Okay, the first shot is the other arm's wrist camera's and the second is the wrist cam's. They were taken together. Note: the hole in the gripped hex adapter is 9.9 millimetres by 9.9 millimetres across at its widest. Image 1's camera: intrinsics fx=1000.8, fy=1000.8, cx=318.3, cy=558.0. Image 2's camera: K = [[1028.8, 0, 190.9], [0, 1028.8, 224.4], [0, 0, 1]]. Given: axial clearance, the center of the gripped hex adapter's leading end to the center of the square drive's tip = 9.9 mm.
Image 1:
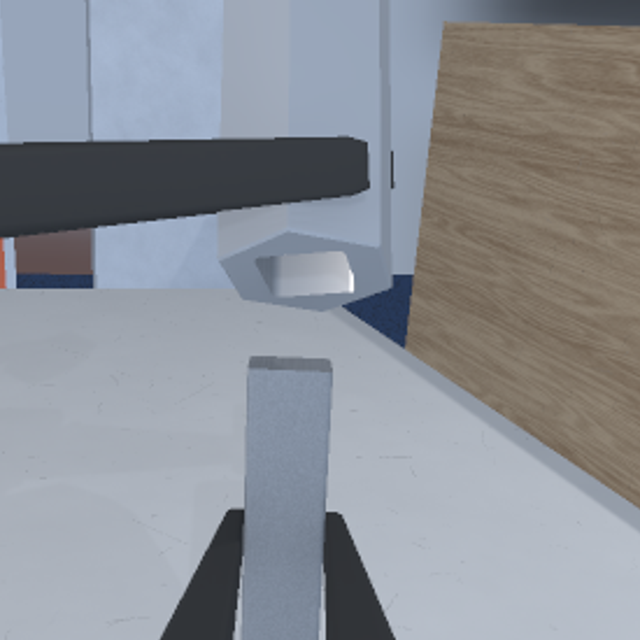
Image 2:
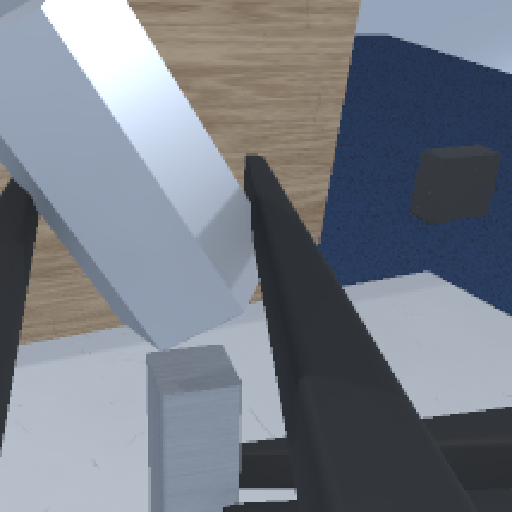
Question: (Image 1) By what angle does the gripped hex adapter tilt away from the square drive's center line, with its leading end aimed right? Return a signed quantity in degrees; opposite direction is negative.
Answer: 2
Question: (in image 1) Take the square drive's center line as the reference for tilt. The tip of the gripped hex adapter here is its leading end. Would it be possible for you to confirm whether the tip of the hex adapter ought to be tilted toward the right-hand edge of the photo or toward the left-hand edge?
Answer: It ought to be tilted toward the left-hand edge.
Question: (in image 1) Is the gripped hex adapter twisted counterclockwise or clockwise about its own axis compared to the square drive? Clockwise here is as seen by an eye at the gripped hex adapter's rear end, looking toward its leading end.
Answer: Clockwise
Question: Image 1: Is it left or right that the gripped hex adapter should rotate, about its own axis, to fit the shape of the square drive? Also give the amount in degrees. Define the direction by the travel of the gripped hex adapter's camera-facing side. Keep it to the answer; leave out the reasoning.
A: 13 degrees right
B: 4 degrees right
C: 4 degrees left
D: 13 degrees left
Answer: A
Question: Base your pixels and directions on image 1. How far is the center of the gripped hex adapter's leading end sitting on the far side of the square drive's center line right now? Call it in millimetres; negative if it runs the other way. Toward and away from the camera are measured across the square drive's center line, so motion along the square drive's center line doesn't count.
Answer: -1.1
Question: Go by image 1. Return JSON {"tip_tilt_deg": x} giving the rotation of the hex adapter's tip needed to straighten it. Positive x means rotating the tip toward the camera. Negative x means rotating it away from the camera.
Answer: {"tip_tilt_deg": -30}
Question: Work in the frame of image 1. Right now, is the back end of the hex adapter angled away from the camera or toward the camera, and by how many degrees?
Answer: Away from the camera, 30 degrees
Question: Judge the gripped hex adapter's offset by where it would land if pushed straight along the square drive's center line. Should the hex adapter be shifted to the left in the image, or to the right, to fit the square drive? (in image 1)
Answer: It should be shifted to the left.
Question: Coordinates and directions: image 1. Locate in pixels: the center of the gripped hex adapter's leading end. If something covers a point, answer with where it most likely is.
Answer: (307, 275)
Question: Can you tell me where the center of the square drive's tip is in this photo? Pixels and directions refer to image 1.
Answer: (290, 363)
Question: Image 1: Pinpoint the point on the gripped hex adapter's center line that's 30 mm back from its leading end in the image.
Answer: (309, 32)
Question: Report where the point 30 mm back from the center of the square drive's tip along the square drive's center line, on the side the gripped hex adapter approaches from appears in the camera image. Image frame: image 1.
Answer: (301, 75)
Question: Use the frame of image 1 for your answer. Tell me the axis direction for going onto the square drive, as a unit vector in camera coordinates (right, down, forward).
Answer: [-0.05, 0.94, 0.34]
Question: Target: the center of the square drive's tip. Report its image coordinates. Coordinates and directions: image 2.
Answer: (192, 368)
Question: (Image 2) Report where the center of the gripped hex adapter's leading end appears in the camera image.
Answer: (198, 286)
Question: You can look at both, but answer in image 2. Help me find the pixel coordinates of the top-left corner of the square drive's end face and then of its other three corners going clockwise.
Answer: (145, 352), (221, 343), (243, 385), (161, 395)
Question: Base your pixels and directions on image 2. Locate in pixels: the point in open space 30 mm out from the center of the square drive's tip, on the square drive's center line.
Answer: (192, 124)
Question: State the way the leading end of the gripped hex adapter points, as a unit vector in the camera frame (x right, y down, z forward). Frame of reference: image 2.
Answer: [0.48, 0.73, 0.48]
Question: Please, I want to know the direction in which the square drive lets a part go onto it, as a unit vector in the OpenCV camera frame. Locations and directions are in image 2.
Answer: [0.00, 0.91, 0.41]
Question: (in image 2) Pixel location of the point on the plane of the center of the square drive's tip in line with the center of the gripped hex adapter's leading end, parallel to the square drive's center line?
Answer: (198, 361)
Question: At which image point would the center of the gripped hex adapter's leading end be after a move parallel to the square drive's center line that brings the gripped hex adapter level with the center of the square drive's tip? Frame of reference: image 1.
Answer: (303, 365)
